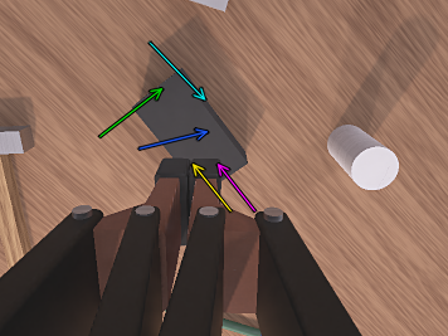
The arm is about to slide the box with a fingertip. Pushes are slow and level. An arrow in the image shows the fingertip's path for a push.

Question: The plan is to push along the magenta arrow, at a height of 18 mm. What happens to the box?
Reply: It slides along with almost no turn.
